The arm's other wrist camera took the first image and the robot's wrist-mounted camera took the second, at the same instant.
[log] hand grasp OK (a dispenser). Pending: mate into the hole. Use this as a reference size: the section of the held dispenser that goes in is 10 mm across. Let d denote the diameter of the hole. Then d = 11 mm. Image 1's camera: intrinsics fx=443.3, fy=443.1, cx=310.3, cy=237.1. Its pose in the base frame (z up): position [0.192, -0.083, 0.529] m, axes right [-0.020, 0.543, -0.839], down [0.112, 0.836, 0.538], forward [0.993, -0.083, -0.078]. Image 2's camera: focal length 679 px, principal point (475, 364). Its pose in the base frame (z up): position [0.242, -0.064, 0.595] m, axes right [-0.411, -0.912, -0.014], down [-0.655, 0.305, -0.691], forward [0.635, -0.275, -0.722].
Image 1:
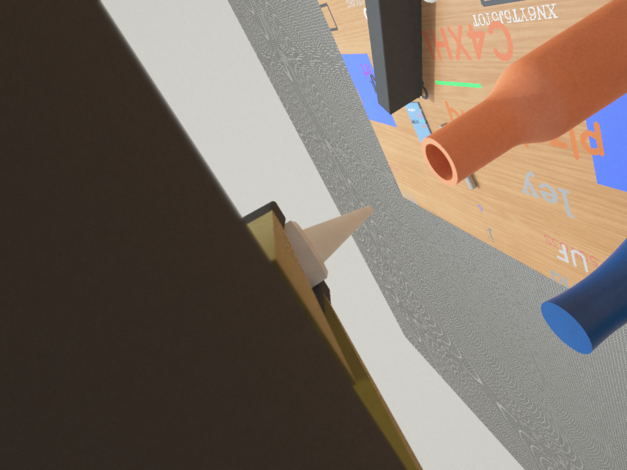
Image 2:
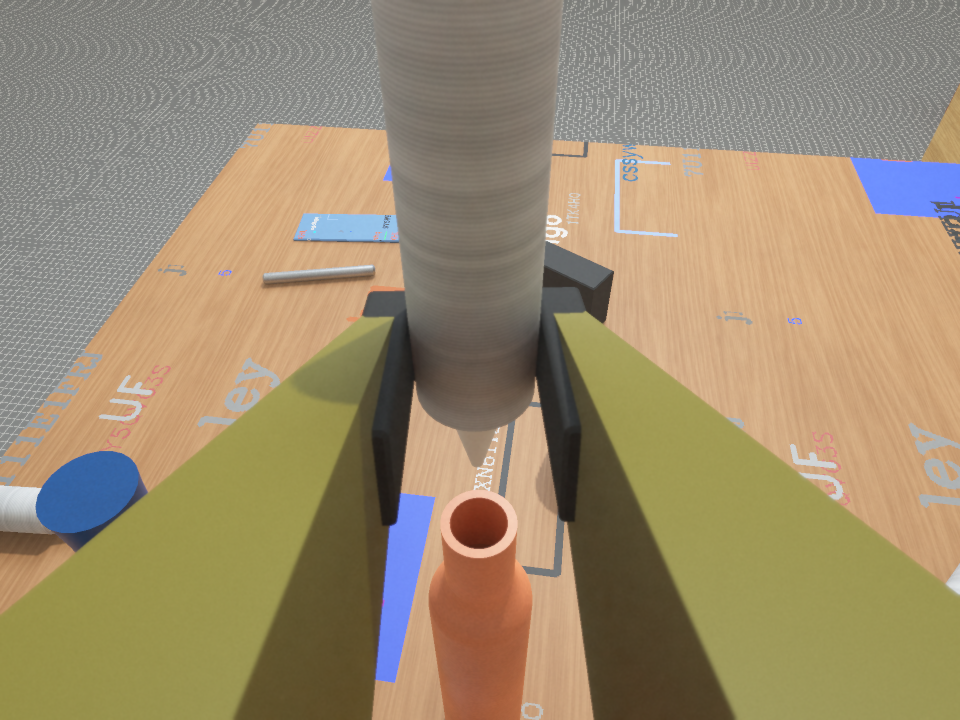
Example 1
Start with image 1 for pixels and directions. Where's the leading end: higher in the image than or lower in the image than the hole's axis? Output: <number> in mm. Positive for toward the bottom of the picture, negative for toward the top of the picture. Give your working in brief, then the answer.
Leading end at (371, 208), hole at (438, 162)
Gap along the axis ≈ 21.8 mm
Pushed straight in, it lands at (442, 163)
Its miss has a component of 2.7 px toward the bottom of the picture
Scale that way ≈ 3.9 px/mm
Offset = 2.7 / 3.9 = 0.7 mm
So: 0.7

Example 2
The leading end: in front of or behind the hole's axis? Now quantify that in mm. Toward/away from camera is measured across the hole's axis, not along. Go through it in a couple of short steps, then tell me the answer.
Image 1: leading end at (371, 208), hole at (438, 162)
Image 2: leading end at (477, 462), hole at (478, 522)
Let g be the gap along the axis, d the offset away from image 1's camera, and s the offset downward in image 1
s ≈ 0.7 mm
In image 1 it looks 19.4 mm out along the axis: 0.92 g + 0.39 d = 19.4
In image 2 it looks 9.5 mm out along the axis: 0.51 g + 0.81 d - 0.29 s = 9.5
Solving: g = 21.8 mm, d = -1.8 mm
So: in front, 1.8 mm
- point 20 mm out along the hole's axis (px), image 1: (374, 203)
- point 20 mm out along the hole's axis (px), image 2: (477, 459)
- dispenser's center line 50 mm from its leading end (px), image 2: (471, 194)
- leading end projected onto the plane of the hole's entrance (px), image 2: (478, 531)
